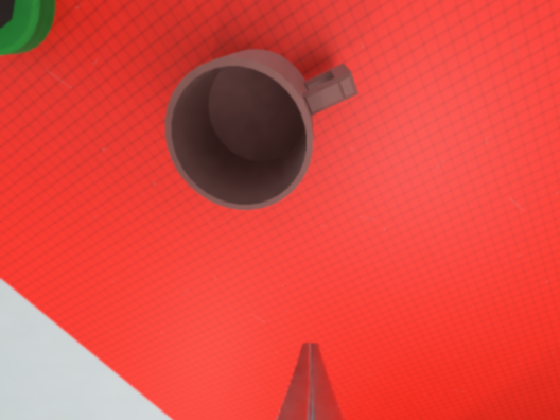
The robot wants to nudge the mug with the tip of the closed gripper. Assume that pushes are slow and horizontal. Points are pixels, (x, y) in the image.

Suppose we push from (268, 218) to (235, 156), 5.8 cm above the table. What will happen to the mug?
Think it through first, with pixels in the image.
In the image, it goes mostly up.
The center of mass is at (260, 117). Projected to the push's height, it's at (256, 124).
The push's line passes left of the center of mass.
Pushing up, left of the center of mass, turns it clockwise.
Answer: It slides, and turns clockwise by about 15° (seen from above).
